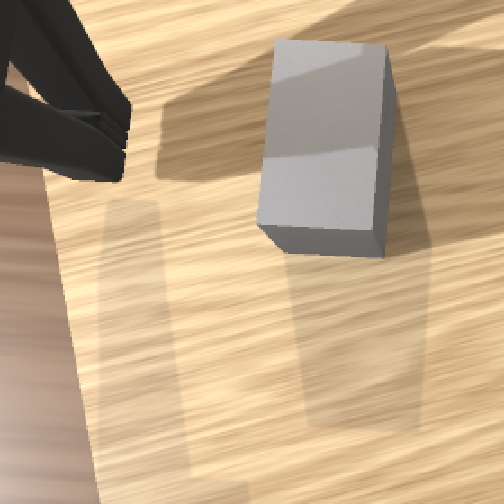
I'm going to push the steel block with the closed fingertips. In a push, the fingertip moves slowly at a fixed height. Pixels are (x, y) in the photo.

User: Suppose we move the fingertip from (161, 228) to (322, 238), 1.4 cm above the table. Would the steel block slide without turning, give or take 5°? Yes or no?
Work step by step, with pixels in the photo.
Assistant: In the photo, it goes mostly right.
The center of mass is at (332, 154). Projected to the push's height, it's at (335, 159).
The push's line passes below the center of mass.
Pushing right, below the center of mass, turns it counterclockwise.
Answer: No
